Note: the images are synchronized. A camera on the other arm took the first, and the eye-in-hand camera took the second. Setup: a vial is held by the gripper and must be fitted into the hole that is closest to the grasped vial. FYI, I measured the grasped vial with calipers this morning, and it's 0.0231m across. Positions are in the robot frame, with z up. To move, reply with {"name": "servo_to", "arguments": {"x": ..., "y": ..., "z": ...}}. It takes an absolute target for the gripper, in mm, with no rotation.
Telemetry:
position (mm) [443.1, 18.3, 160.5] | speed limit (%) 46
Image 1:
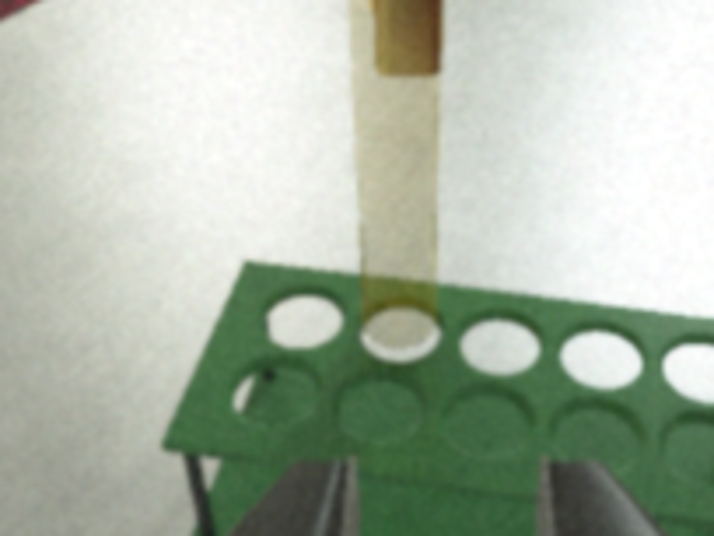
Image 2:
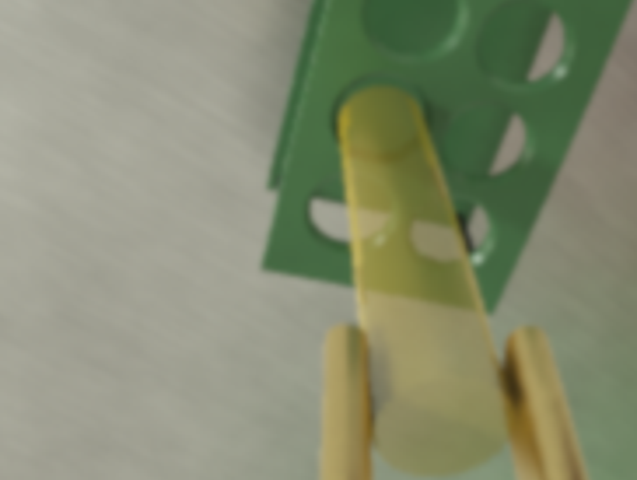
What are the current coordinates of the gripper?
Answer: [443.1, 18.3, 160.5]
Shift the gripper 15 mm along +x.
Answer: {"name": "servo_to", "arguments": {"x": 458.1, "y": 18.3, "z": 160.5}}
